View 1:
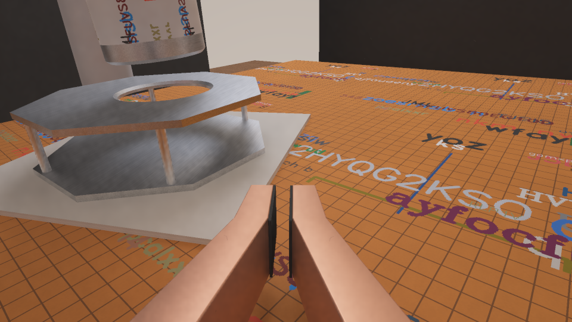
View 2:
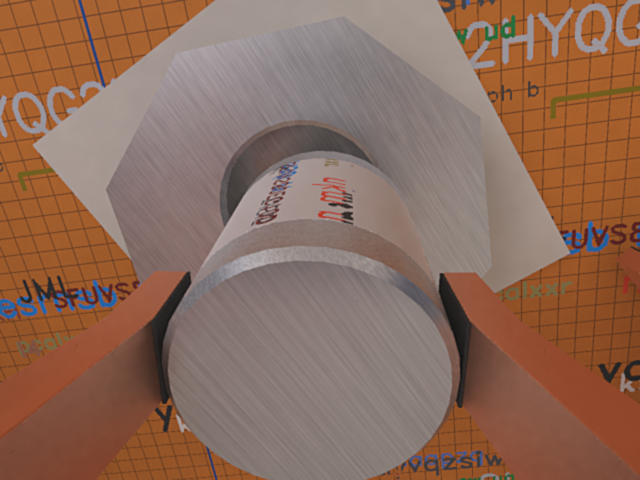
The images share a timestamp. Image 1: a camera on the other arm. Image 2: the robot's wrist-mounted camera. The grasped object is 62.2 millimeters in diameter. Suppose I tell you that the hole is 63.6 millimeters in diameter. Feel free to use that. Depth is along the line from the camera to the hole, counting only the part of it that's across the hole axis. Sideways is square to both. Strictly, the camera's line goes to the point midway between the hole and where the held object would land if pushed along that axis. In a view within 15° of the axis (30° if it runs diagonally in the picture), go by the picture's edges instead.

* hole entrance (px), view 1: (165, 89)
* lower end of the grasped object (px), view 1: (158, 56)
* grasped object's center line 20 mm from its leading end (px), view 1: (149, 23)
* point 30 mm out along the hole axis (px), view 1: (156, 45)
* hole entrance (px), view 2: (303, 206)
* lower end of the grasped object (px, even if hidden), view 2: (323, 236)
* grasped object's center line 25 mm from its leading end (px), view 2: (320, 269)
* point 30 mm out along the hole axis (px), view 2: (298, 232)
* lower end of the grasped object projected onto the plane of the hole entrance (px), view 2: (324, 215)
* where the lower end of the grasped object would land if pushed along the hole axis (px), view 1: (165, 92)
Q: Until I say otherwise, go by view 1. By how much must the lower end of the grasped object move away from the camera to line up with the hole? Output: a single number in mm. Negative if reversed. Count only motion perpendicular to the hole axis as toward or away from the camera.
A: 9
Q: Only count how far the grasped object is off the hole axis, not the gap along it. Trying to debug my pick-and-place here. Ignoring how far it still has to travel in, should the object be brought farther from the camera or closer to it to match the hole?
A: Farther
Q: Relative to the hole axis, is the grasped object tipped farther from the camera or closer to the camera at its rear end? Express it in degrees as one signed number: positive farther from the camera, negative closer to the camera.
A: 0
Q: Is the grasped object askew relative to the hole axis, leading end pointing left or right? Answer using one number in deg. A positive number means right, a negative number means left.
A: 3
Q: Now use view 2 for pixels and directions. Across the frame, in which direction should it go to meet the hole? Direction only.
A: left
